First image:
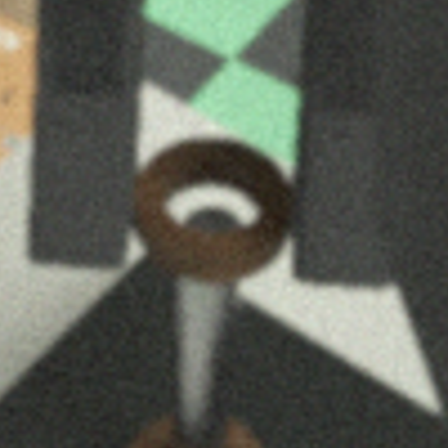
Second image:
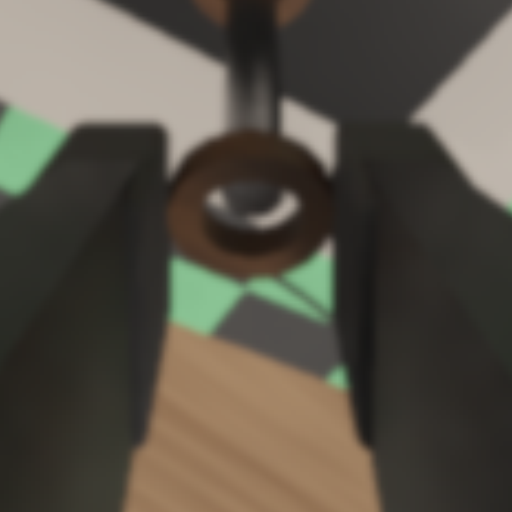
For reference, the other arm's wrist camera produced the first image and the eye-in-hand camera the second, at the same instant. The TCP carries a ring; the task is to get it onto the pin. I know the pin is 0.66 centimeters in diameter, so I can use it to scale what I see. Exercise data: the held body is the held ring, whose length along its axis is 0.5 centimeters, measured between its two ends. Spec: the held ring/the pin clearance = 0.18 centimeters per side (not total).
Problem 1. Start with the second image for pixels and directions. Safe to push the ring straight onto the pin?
Yes. It's lined up and straight, so push it straight on.
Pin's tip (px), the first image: (213, 229)
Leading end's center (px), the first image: (211, 223)
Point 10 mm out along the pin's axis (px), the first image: (217, 165)
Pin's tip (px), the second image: (253, 194)
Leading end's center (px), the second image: (251, 191)
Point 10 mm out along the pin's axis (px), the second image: (253, 262)
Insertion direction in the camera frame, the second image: [0.01, -0.64, 0.77]
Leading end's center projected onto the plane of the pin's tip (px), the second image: (251, 189)
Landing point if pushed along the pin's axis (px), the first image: (211, 224)
